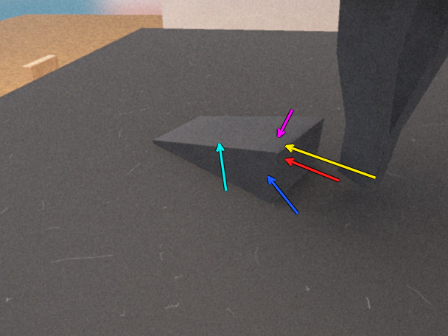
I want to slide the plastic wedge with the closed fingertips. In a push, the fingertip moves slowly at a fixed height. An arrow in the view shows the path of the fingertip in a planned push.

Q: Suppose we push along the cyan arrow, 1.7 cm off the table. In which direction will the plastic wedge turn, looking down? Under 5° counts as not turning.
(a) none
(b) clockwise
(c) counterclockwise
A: b
